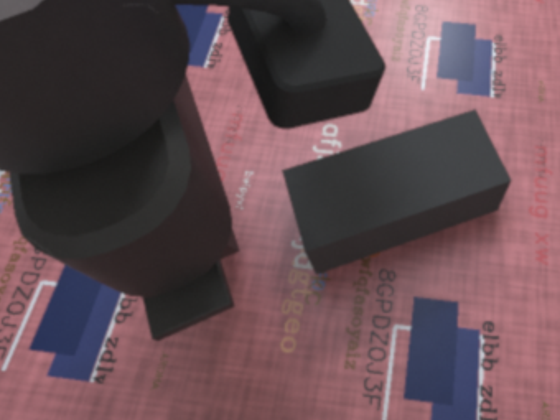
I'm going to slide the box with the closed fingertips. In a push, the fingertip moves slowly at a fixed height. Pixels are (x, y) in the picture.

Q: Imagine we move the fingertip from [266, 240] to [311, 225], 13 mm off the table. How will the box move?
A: It slides along with almost no turn.
